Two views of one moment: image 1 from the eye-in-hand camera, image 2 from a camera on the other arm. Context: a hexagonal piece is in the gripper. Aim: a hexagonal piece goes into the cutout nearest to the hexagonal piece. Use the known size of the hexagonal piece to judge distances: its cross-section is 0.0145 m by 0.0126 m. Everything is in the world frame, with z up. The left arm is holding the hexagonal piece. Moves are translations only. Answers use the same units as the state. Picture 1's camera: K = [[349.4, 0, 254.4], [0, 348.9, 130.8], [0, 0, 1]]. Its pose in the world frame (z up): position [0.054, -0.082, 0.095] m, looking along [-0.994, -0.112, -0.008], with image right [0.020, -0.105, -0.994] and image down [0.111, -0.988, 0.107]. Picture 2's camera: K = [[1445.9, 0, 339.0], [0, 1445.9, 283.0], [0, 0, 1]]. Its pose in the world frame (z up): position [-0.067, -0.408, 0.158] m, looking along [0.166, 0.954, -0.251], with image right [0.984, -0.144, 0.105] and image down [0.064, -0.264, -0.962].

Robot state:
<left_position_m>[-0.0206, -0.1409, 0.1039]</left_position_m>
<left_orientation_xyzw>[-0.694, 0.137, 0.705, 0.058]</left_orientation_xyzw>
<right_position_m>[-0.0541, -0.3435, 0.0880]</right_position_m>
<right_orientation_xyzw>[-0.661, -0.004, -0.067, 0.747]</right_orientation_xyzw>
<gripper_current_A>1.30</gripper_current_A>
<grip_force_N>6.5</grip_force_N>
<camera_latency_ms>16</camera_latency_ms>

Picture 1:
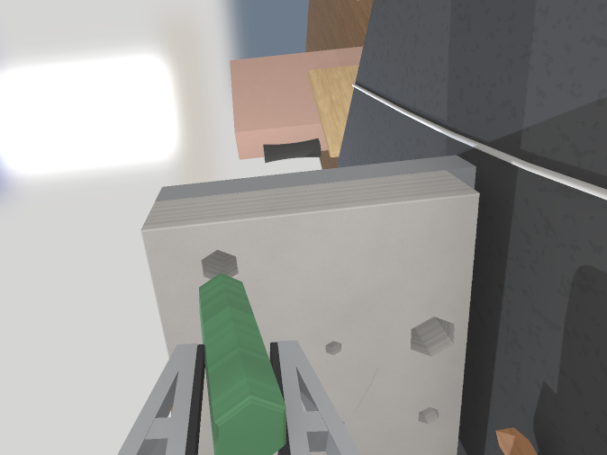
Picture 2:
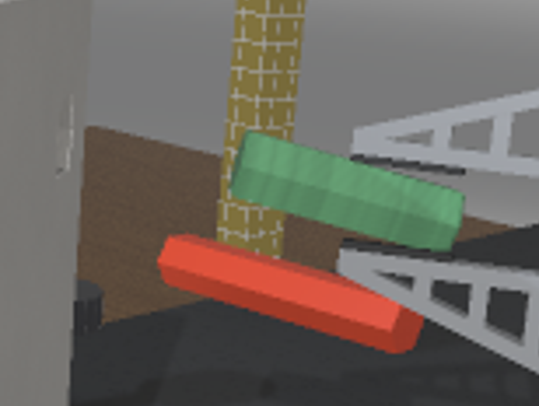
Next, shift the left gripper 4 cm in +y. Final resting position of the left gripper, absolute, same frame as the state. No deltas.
[-0.0206, -0.1009, 0.1039]

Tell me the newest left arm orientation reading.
[-0.694, 0.137, 0.705, 0.058]

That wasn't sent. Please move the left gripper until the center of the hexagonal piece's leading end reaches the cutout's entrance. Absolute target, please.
[-0.0525, -0.1487, 0.1076]
